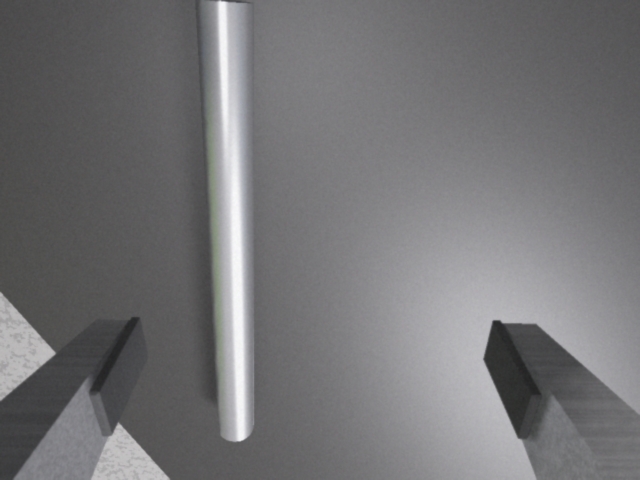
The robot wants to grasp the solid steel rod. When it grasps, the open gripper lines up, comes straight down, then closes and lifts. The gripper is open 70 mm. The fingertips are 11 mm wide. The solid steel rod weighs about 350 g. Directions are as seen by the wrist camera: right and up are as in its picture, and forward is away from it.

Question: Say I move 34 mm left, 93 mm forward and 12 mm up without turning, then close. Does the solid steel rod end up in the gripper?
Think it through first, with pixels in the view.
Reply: Open fingertips: [147, 259] and [320, 261]
Their height above the table: 5 mm
Way in: clear.
The fingers overlap it by 12 mm from their tips.
Width at the pads: 17 mm
Once gripped, the pads press on it head-on.
Weight: about 350 g
Center of mass: [231, 266], 1 mm horizontally from the middle of where it's gripped
The pads can hold that.
Answer: Yes.

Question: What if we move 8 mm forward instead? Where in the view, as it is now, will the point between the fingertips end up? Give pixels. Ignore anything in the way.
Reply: [316, 329]

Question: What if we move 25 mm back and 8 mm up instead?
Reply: [315, 321]
